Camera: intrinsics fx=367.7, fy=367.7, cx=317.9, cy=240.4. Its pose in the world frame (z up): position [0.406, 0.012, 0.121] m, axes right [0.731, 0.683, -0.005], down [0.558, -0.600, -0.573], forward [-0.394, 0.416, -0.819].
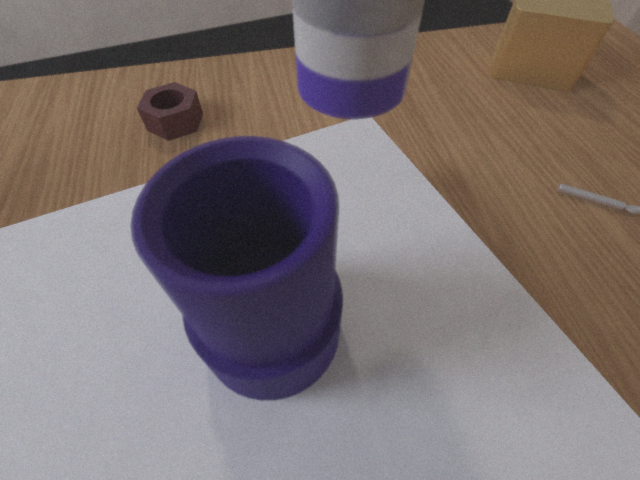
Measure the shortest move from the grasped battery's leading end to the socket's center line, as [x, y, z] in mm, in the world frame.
[4.6, -29.5, 0.0]
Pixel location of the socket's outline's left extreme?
(157, 205)
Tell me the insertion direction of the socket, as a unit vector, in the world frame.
[0.00, 0.00, -1.00]
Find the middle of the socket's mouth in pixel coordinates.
(236, 201)
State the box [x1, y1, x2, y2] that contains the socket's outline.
[156, 148, 313, 268]
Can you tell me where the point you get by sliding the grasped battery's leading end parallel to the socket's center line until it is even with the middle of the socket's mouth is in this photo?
(350, 93)
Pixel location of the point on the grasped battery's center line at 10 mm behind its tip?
(355, 25)
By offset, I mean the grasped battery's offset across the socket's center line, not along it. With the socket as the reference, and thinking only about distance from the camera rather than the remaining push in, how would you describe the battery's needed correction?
Closer to the camera
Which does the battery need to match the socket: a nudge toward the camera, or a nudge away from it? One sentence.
It needs a nudge toward the camera.
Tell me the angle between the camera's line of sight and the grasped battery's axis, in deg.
58
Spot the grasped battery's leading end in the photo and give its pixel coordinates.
(351, 87)
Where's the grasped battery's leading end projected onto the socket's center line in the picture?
(234, 195)
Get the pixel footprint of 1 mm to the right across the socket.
7.4
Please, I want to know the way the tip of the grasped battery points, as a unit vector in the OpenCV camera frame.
[0.01, 0.57, 0.82]
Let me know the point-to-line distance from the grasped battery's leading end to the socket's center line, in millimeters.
30
